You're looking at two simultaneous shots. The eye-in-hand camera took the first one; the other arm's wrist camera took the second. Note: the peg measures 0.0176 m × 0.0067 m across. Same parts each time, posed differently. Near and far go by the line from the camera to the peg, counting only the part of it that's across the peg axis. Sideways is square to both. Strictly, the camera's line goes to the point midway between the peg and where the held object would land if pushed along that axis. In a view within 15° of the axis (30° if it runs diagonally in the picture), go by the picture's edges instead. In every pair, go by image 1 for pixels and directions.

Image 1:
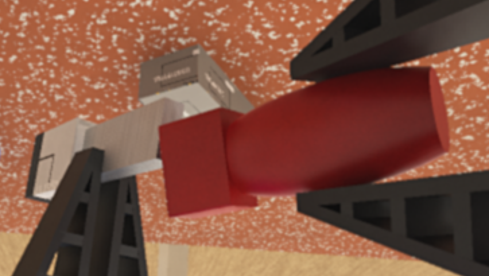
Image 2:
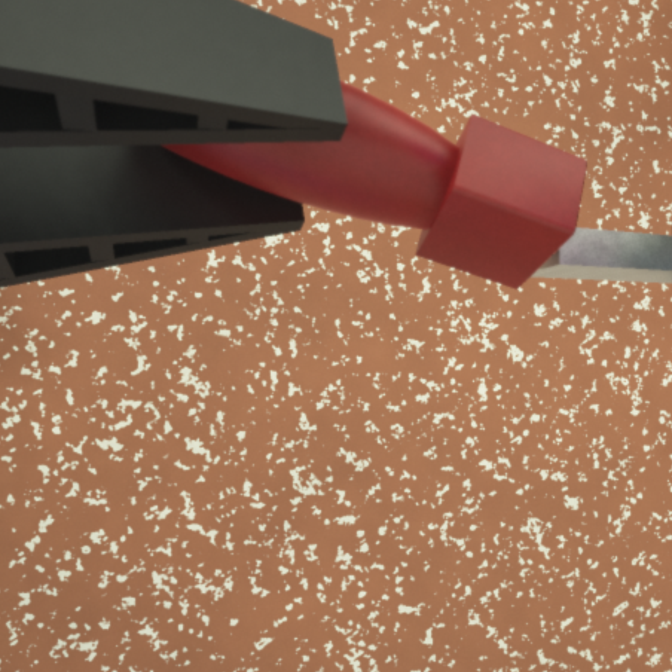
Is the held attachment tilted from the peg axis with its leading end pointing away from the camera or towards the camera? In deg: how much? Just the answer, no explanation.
towards, 20°
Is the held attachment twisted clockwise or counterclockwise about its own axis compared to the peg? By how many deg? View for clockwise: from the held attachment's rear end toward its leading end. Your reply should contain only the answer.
counterclockwise, 14°
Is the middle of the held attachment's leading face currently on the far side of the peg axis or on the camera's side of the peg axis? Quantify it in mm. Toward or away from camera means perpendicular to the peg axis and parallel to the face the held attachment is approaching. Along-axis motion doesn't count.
camera's side, 4 mm
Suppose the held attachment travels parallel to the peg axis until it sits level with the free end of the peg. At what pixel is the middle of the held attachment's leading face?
(169, 174)
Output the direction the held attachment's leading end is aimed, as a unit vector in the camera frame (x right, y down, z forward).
[-0.78, 0.15, 0.61]

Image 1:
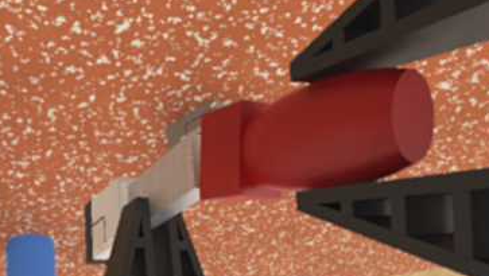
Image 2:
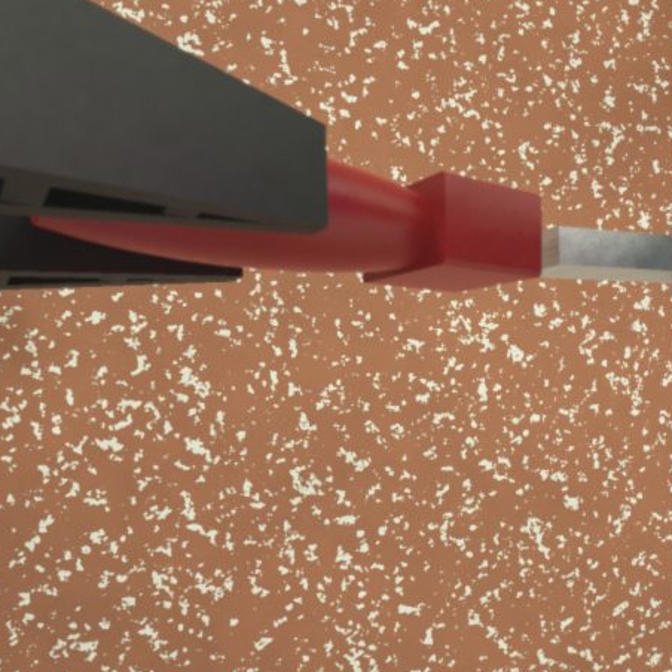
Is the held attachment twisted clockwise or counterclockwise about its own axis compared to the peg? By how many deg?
counterclockwise, 2°
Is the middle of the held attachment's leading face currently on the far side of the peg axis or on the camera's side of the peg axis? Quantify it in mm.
camera's side, 2 mm
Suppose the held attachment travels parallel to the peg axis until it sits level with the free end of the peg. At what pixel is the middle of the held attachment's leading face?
(203, 170)
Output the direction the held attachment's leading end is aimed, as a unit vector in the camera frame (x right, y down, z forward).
[-0.46, 0.03, 0.89]

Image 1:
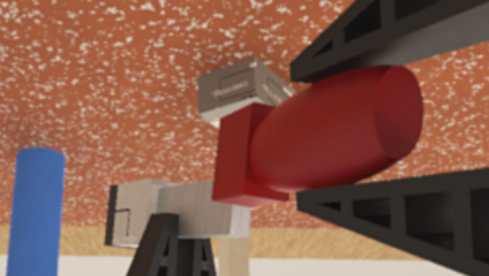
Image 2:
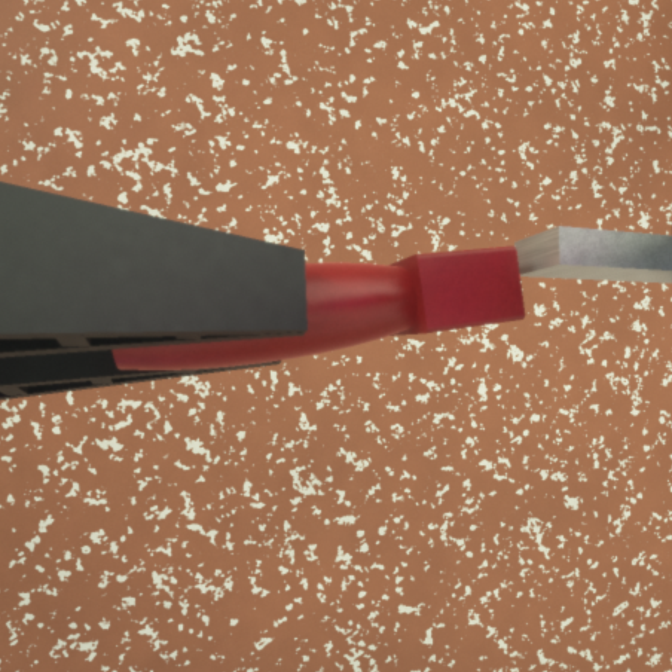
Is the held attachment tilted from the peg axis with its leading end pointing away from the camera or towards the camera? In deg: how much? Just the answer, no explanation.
away, 8°
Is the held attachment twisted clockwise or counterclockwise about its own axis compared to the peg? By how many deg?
clockwise, 1°
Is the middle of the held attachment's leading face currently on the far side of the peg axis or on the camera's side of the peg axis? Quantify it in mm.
camera's side, 2 mm
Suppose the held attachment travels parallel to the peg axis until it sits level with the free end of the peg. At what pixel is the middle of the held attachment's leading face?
(230, 164)
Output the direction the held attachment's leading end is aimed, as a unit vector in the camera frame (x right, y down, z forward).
[-0.33, 0.05, 0.94]

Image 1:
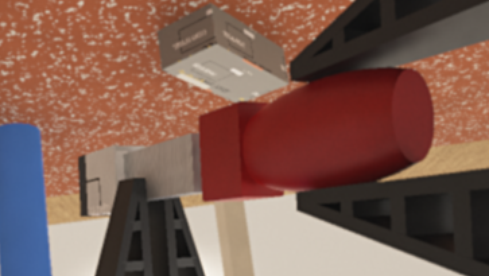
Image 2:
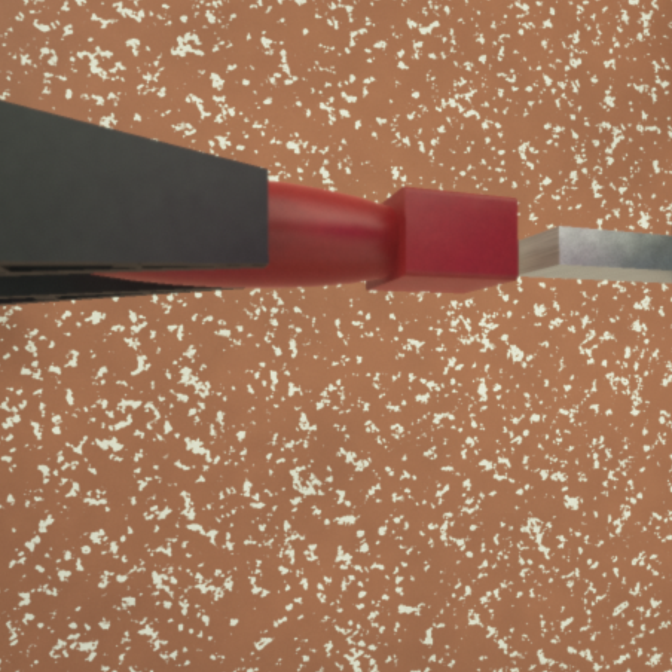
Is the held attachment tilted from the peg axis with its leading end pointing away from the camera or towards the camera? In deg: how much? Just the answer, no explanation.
0°
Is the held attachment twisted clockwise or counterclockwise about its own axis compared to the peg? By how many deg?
0°
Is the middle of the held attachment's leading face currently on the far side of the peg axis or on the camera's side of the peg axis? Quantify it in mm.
0 mm
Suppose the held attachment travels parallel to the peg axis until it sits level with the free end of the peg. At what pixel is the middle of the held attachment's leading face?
(202, 162)
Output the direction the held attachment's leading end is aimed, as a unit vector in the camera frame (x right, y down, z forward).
[-0.46, 0.03, 0.89]

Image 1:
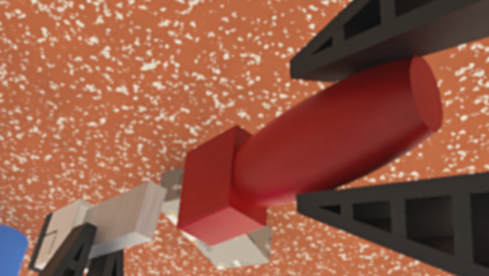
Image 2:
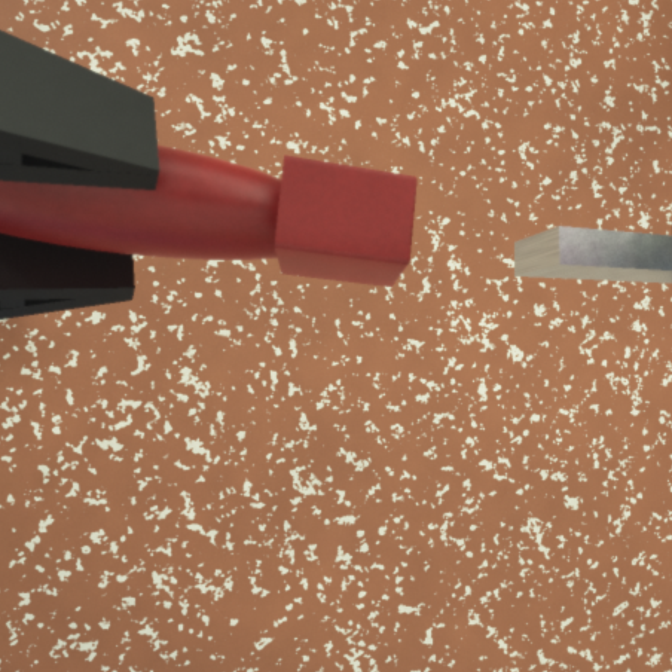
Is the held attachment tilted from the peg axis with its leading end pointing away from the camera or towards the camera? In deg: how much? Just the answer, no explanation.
towards, 11°
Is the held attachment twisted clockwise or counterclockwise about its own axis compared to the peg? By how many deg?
counterclockwise, 2°
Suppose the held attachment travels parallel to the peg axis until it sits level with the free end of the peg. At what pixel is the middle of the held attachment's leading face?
(152, 215)
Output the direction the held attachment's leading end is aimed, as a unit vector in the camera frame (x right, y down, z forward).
[-0.62, 0.29, 0.73]
